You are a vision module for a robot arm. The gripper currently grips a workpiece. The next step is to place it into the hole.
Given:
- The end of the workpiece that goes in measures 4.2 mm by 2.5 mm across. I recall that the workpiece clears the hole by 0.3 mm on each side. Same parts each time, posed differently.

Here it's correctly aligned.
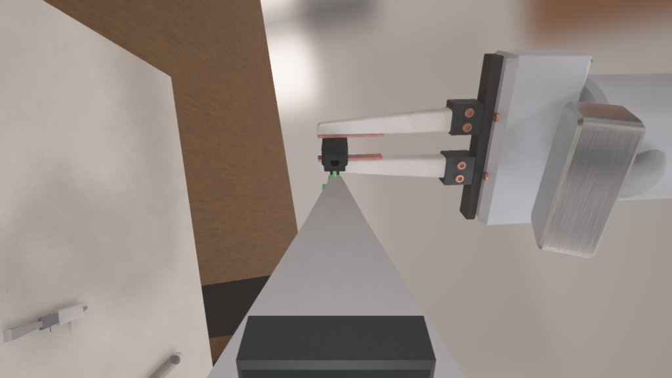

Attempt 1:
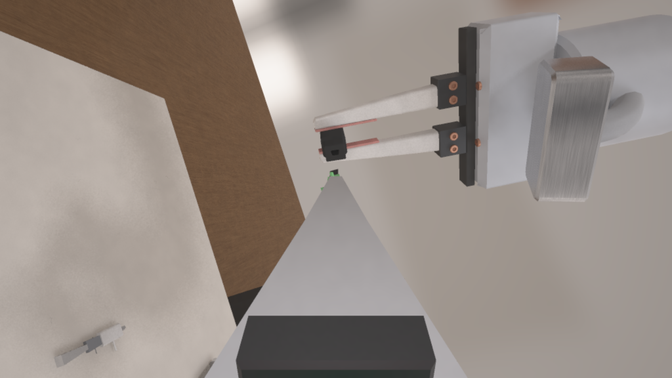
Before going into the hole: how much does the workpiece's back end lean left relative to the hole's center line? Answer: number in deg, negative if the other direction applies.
3

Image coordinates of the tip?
(334, 171)

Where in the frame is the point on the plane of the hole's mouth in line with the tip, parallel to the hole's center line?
(332, 152)

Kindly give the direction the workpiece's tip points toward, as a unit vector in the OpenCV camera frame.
[0.00, -0.43, 0.90]

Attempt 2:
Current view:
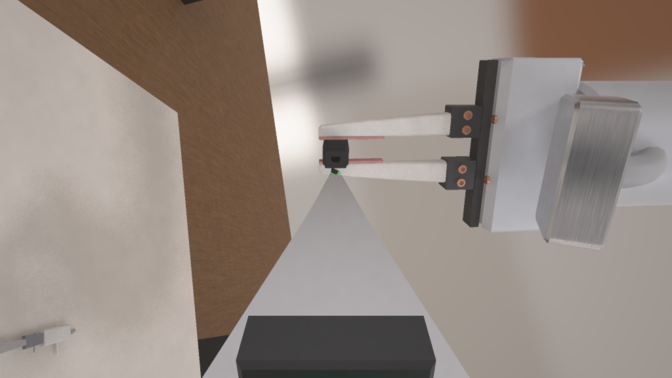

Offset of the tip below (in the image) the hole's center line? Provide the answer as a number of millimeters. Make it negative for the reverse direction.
2.8

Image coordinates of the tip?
(334, 171)

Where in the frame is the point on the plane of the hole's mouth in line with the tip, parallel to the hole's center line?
(334, 165)

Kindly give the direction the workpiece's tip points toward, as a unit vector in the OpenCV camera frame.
[0.00, -0.43, 0.90]
